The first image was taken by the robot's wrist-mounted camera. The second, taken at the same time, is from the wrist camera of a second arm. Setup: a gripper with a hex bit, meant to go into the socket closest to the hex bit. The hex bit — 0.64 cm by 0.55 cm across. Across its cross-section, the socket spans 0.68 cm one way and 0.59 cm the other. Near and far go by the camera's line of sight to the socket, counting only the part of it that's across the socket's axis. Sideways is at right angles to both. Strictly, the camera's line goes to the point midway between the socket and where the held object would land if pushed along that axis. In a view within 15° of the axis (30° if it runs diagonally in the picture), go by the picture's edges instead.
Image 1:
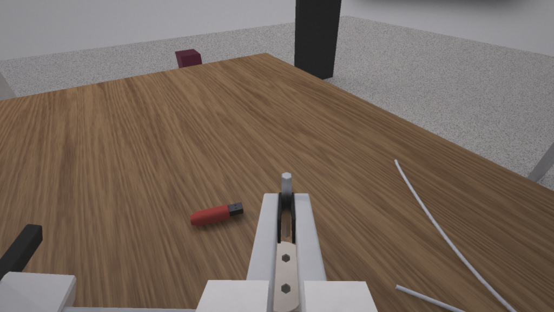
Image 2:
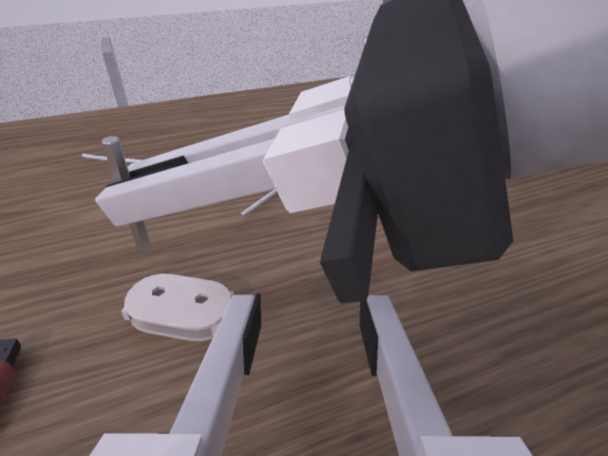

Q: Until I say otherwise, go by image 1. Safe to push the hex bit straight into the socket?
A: Yes. It's lined up and straight, so push it straight in.
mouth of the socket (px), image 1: (285, 258)
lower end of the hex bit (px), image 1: (286, 234)
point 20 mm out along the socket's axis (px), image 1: (286, 241)
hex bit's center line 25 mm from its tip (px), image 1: (286, 208)
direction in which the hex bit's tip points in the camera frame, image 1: [0.00, 0.80, 0.60]
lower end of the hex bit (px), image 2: (144, 247)
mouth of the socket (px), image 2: (158, 291)
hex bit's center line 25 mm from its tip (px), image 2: (129, 199)
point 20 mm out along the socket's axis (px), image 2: (148, 260)
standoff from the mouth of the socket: 27.7 mm
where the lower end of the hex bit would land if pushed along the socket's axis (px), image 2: (158, 291)
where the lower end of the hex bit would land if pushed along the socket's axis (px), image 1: (285, 257)
